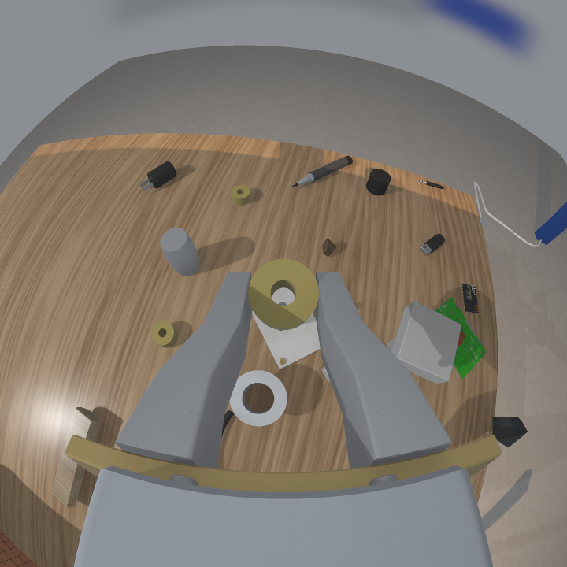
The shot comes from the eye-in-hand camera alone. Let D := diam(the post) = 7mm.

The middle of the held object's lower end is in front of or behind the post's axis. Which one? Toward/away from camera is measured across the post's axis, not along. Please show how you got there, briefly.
Lower end at x=283, y=298, post at x=282, y=305
Gap along the axis ≈ 90.8 mm
Pushed straight on, it lands at x=279, y=344
Its miss has a component of 38.3 px toward the viewer
Scale that way ≈ 1.28 px/mm
Offset = 38.3 / 1.28 = 29.9 mm
Answer: in front
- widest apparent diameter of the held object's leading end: 62 px
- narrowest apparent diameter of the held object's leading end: 61 px
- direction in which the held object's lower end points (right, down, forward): [0.00, 0.23, 0.97]
